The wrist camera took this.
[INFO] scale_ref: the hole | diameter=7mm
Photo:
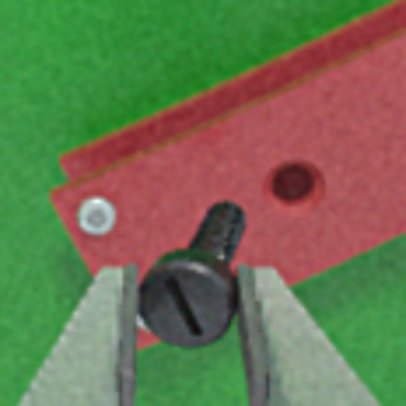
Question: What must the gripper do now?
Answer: Tilt the grasped screw's tail end 13° right and 4° farther from the camera, pivoting on its leading end. Move the grasped screw 11 mm right and 5 mm farther from the camera. Then guide it straight in.
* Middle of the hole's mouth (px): x=294, y=188
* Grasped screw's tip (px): x=226, y=219
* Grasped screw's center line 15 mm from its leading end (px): x=206, y=261
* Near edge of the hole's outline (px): x=289, y=168
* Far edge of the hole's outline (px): x=299, y=208
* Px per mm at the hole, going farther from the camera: 5.9
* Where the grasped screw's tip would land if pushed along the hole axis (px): x=220, y=175
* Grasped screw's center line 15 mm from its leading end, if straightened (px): x=234, y=264
